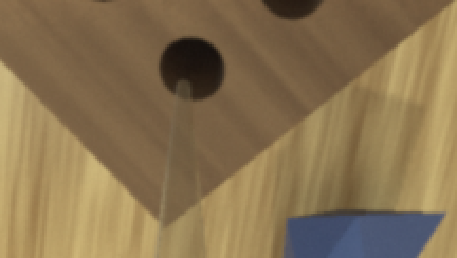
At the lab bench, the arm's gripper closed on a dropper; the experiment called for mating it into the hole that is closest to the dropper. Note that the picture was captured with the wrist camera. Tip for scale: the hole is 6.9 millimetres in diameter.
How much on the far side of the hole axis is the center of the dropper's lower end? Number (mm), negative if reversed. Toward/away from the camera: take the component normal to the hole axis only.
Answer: 0
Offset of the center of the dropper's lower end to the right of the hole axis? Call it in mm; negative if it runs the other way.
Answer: -1
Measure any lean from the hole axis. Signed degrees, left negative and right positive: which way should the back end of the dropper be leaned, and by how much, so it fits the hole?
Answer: -4°
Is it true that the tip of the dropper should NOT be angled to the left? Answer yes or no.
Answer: yes
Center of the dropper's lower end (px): (183, 85)
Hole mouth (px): (192, 69)
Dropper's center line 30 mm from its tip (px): (181, 235)
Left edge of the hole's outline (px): (159, 61)
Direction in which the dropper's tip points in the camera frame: [-0.07, -0.63, 0.77]
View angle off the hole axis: 21°
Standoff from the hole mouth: 5 mm
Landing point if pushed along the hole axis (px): (187, 67)
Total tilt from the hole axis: 5°
